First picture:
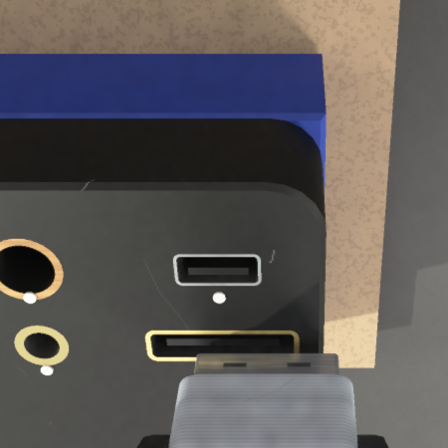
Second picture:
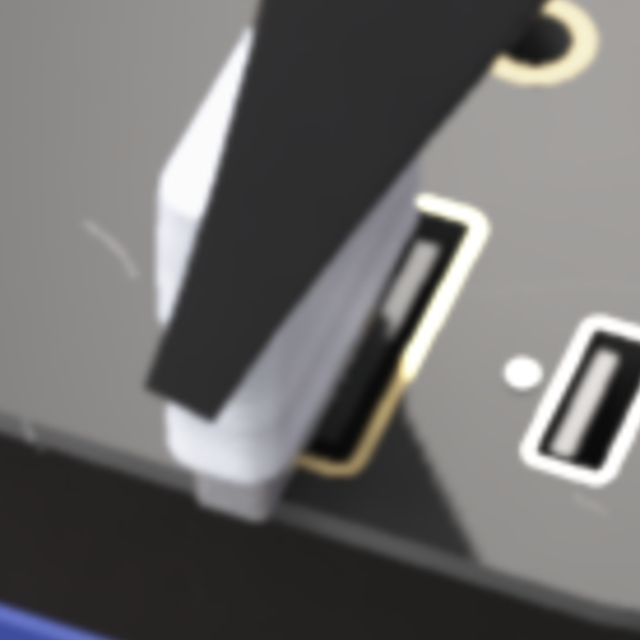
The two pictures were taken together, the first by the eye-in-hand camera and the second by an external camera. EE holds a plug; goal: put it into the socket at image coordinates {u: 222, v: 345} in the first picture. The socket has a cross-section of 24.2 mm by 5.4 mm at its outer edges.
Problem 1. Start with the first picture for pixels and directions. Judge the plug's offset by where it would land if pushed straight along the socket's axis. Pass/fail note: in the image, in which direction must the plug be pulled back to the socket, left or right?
Left
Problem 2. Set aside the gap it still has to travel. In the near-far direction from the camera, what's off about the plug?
It's too far from the camera.
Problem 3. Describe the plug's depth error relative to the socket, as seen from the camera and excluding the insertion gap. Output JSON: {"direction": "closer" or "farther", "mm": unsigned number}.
{"direction": "farther", "mm": 2.1}
